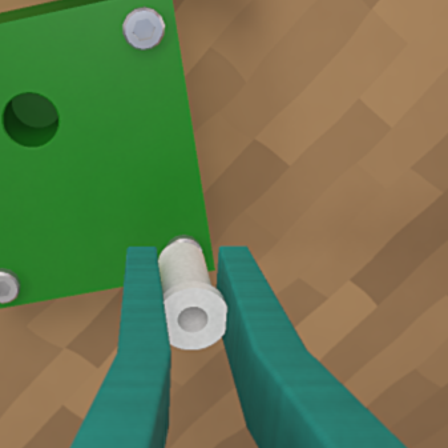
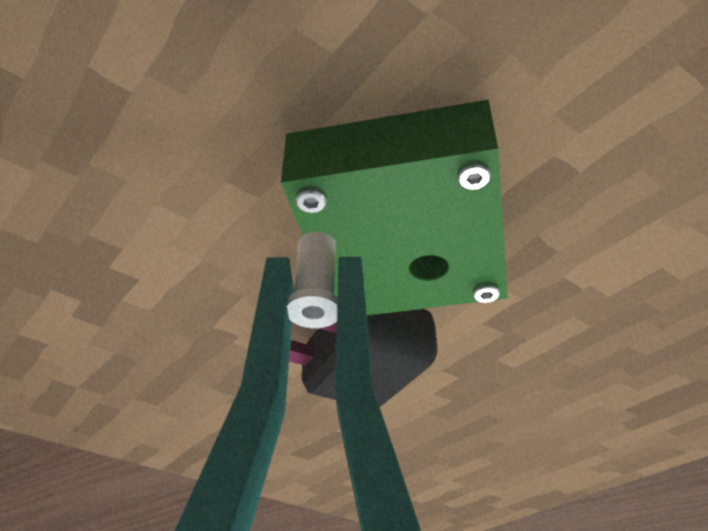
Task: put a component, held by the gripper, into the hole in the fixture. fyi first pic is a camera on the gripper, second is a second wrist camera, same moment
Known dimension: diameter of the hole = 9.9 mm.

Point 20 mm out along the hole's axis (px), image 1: [17, 159]
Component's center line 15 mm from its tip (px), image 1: [190, 308]
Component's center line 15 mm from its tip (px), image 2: [313, 300]
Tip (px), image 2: [317, 244]
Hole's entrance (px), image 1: [30, 121]
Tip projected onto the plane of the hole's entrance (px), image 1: [175, 235]
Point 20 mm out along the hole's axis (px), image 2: [434, 335]
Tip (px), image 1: [181, 263]
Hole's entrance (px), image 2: [428, 268]

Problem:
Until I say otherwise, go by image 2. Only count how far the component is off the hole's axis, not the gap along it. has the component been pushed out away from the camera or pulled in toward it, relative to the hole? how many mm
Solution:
pulled in toward the camera, 23.0 mm

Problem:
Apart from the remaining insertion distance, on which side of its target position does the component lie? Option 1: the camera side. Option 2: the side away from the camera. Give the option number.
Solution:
1
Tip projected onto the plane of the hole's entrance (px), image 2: [319, 207]

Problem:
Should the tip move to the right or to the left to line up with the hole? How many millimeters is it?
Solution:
Right, 26.0 mm

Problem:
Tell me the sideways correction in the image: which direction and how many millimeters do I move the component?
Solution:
Right, 26.0 mm
